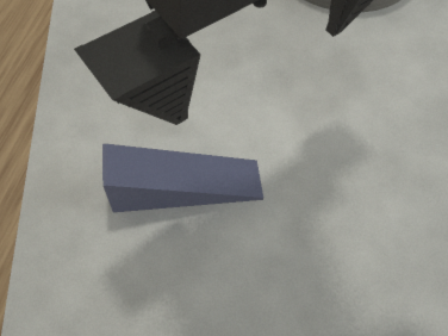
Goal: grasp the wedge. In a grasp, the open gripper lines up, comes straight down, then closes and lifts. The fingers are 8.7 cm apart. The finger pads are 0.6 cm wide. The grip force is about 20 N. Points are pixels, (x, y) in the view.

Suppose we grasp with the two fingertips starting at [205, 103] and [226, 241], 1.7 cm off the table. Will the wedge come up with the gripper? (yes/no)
no
